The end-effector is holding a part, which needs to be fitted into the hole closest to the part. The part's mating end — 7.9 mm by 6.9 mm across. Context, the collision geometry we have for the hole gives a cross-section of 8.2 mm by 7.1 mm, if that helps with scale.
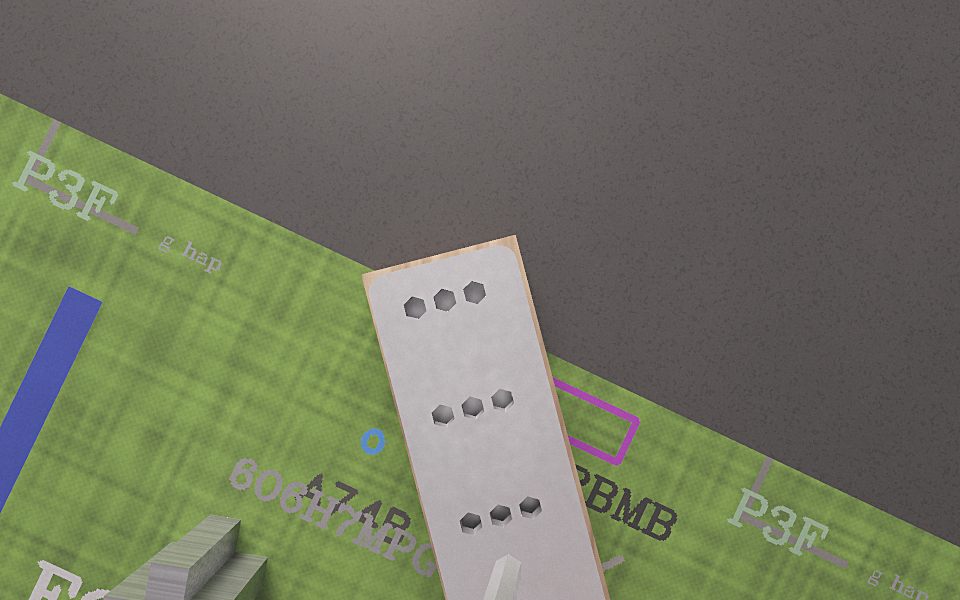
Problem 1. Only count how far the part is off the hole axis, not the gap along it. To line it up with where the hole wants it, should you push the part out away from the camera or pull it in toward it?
Pull in

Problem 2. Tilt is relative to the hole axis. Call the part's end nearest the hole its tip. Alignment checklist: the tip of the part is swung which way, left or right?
right

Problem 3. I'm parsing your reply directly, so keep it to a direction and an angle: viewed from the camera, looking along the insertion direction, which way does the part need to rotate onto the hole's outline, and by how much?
counterclockwise 13.0°

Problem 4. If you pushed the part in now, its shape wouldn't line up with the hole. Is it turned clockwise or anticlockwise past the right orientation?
It's turned clockwise past it.

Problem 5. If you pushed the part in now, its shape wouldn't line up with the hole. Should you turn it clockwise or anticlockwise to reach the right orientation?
Turn it anticlockwise.

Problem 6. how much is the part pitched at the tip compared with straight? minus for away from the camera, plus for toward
-4.7°

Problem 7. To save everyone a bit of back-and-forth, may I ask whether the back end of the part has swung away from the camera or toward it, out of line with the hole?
Toward
